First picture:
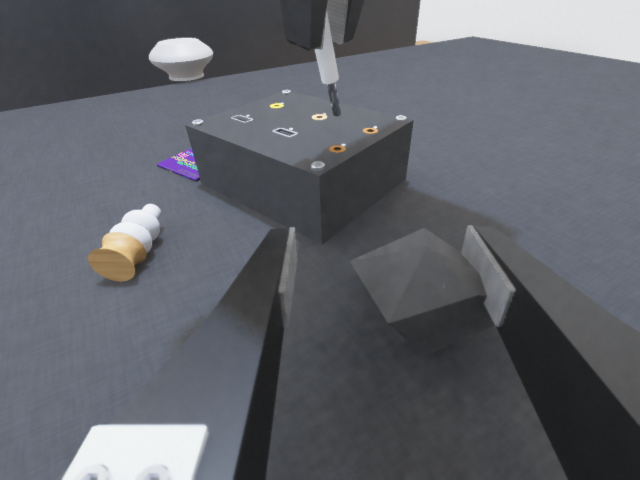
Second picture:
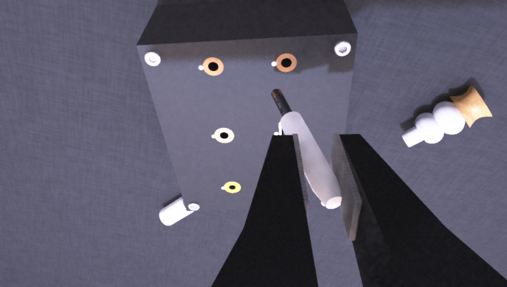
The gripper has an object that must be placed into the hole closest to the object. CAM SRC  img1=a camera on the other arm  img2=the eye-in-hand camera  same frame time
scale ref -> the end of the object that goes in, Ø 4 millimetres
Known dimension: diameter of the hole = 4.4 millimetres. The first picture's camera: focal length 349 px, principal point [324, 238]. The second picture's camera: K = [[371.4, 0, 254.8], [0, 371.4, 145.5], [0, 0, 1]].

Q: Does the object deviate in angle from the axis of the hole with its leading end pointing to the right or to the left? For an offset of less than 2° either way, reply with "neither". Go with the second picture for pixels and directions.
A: Left
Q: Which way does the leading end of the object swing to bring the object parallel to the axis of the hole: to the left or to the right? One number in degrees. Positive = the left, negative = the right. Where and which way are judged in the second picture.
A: -15
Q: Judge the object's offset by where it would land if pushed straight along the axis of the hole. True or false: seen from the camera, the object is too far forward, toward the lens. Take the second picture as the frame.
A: False
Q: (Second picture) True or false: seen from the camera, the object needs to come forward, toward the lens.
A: True
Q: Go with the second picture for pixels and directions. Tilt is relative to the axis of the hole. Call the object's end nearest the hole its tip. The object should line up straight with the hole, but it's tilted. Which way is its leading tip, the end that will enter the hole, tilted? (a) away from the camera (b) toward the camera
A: b
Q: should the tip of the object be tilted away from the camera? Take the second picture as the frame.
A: yes
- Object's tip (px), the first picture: [337, 115]
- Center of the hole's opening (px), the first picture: [337, 148]
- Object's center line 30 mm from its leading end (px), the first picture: [324, 52]
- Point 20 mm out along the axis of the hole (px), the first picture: [337, 108]
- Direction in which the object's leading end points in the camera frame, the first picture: [0.21, 0.64, 0.74]
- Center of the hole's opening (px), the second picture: [286, 62]
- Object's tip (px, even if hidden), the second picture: [275, 92]
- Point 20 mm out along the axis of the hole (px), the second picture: [289, 90]
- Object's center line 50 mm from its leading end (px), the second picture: [326, 188]
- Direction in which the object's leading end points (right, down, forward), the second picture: [-0.25, -0.66, 0.71]
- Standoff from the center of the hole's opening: 15 mm
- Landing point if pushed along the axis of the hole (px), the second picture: [274, 71]
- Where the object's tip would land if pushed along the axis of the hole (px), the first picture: [337, 143]
